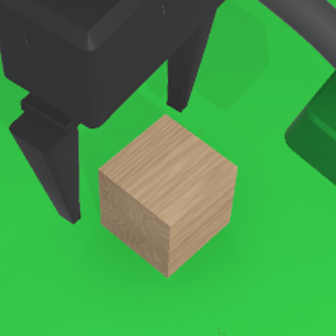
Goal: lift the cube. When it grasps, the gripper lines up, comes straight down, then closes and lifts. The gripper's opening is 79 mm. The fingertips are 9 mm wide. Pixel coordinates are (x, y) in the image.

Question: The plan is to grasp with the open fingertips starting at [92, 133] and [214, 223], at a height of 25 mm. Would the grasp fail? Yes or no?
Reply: No
